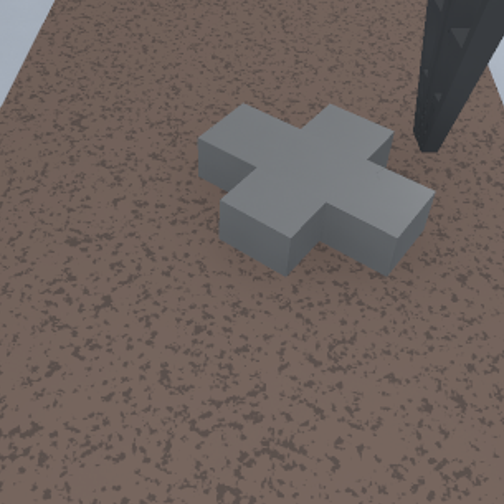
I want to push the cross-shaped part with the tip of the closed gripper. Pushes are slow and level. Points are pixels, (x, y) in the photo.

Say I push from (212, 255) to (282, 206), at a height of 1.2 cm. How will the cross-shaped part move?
It slides along with almost no turn.
